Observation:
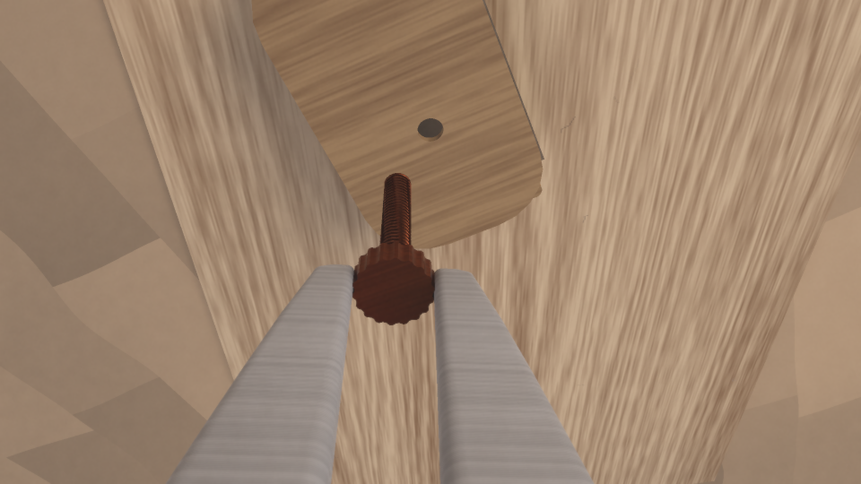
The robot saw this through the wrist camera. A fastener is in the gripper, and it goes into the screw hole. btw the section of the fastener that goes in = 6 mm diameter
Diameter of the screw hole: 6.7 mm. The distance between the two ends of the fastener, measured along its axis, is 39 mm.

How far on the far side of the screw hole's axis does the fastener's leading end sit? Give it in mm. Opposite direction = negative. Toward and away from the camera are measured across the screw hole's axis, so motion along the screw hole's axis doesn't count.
-6.4
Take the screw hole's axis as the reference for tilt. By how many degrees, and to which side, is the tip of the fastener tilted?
3° to the right
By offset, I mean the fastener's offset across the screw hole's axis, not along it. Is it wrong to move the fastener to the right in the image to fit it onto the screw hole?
No
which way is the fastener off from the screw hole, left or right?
left
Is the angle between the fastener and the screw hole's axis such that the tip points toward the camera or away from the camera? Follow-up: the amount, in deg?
away, 5°
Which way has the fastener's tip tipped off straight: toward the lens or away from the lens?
Away from the lens, by 5°.
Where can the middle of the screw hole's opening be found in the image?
x=430, y=130
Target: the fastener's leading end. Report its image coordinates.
x=397, y=184
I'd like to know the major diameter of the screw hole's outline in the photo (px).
26 px
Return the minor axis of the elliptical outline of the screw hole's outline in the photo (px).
23 px
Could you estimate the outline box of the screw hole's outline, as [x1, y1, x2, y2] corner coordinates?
[417, 118, 443, 141]
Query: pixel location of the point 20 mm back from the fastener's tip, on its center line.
x=395, y=233
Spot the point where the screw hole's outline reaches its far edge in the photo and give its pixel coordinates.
x=431, y=141
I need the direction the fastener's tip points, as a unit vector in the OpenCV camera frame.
[-0.02, -0.54, 0.84]
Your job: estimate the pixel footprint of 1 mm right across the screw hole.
3.9
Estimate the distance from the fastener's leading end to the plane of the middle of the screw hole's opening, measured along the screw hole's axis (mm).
33.4 mm
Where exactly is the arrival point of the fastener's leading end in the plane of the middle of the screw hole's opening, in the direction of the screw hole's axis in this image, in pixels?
x=391, y=112
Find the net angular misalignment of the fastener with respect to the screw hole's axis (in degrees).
6°
